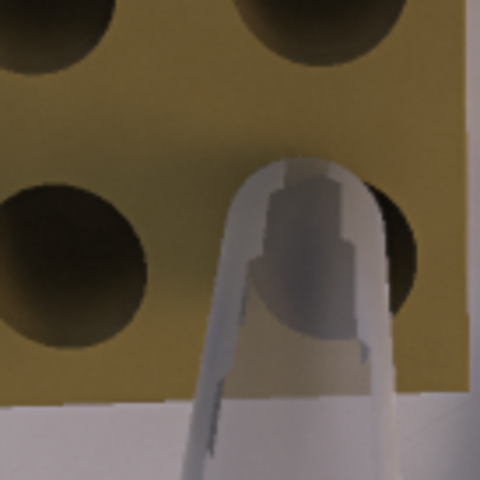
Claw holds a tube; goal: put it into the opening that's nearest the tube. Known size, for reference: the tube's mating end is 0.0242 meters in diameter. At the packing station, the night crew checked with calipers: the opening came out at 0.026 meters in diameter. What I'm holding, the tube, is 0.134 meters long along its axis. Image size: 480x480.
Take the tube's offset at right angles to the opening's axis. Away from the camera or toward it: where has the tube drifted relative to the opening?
Toward it
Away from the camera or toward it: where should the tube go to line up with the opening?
Away from it
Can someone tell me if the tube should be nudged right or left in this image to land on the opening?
It should be nudged right.
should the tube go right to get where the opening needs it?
yes
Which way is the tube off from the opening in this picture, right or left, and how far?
Left, 4.4 mm
